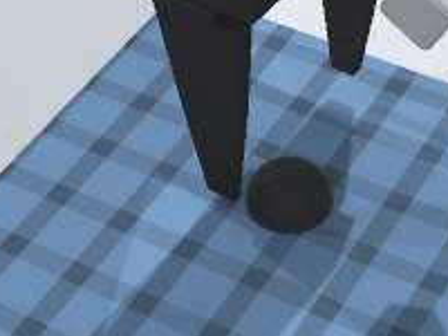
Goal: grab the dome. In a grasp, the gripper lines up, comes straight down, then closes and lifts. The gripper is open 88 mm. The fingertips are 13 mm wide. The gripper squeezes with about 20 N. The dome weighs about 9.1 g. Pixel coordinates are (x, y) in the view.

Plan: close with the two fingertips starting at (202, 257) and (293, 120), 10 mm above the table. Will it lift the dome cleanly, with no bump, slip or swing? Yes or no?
No
